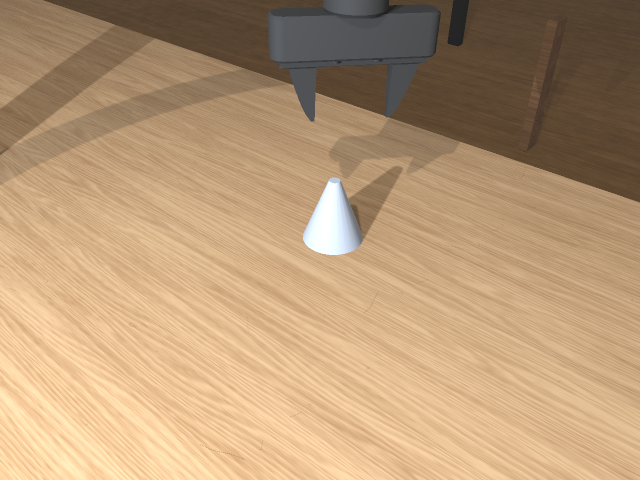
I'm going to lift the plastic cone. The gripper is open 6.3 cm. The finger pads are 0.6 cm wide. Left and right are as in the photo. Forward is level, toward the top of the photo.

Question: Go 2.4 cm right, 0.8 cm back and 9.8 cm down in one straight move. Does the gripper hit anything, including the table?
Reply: Yes.
